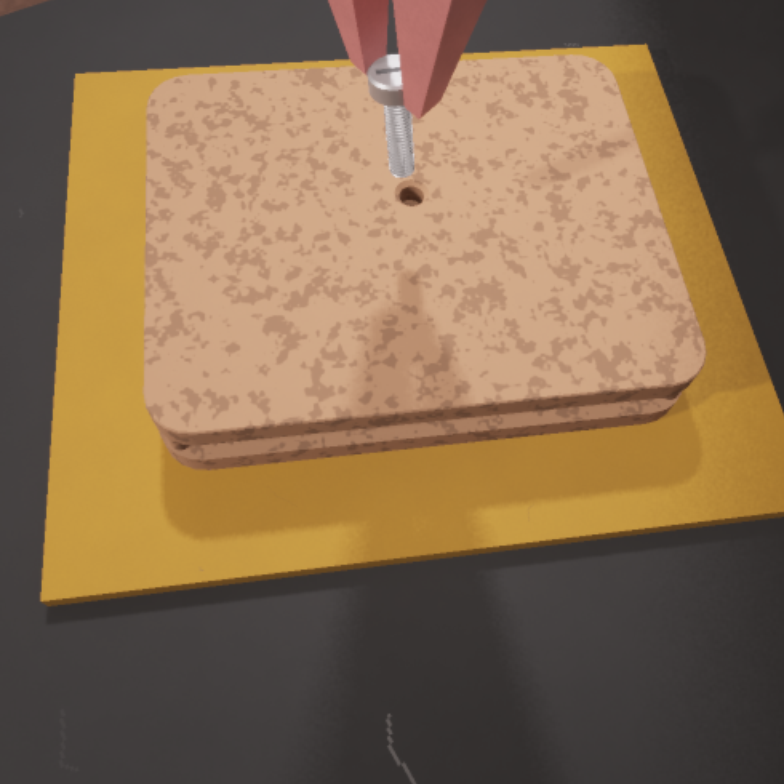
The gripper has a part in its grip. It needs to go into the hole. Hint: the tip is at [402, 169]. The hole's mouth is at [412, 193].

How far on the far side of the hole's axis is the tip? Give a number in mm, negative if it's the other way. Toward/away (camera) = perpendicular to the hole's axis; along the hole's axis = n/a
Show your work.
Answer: Tip at [402, 169], hole at [412, 193]
Gap along the axis ≈ 22.3 mm
Pushed straight in, it lands at [397, 227]
Its miss has a component of 35.0 px towards the camera
Scale that way ≈ 3.11 px/mm
Offset = 35.0 / 3.11 = 11.3 mm
Answer: -11.3

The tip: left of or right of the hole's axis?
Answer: Left

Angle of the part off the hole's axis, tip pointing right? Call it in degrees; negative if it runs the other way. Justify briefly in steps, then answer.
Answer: Tip at [402, 169]
20 mm back along its center line: [396, 100]
If it were straight, that would be at [407, 107]
The difference has a component of 10.9 px left
At about 4.72 px/mm, that's 10.9 / 4.72 = 2.3 mm
Its tail end leans asin(2.3 / 20) = 7° that way, so its tip points right
Answer: +7

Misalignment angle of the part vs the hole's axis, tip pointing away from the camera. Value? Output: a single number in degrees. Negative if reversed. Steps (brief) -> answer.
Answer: If it were straight, the part would be seen about 40° from end-on
It's seen about 47° from end-on
Its tail end leans 47 - 40 = 7° away from the camera, so its tip points towards the camera
Answer: -7
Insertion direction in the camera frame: [-0.06, 0.48, 0.88]
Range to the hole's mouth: 22.6 cm
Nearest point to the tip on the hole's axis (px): [417, 134]
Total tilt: 9°
